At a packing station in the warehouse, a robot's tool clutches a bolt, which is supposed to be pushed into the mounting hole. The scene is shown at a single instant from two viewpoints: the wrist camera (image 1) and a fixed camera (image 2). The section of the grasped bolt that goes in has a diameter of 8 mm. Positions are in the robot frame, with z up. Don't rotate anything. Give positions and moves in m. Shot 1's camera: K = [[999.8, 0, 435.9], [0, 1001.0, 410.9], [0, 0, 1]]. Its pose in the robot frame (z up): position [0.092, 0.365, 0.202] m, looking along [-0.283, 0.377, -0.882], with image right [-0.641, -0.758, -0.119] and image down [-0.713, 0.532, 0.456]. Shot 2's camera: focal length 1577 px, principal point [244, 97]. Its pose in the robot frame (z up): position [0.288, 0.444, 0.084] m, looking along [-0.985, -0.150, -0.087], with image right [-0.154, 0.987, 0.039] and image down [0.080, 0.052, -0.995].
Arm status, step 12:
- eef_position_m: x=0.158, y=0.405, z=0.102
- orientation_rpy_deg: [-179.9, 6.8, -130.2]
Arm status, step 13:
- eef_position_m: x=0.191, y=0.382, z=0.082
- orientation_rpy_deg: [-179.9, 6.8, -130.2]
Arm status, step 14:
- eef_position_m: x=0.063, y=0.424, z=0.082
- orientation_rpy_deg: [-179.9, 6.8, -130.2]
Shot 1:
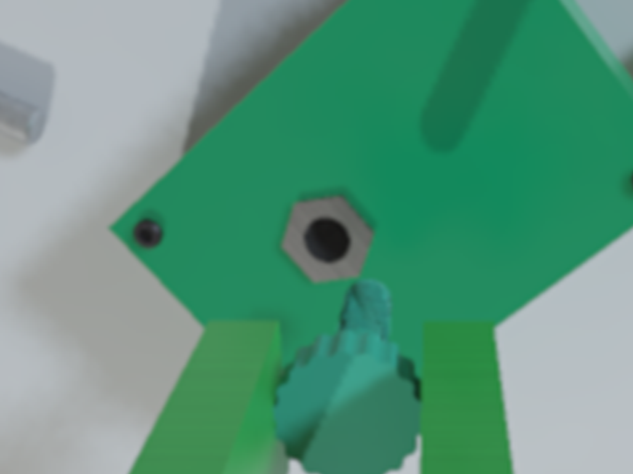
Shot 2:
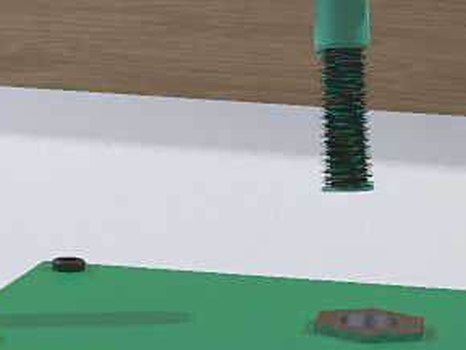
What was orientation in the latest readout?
[-179.9, 6.8, -130.2]

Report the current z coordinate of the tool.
0.082 m

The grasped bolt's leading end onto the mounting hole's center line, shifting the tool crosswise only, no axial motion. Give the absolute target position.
x=0.073, y=0.429, z=0.082

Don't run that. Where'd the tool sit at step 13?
x=0.191, y=0.382, z=0.082
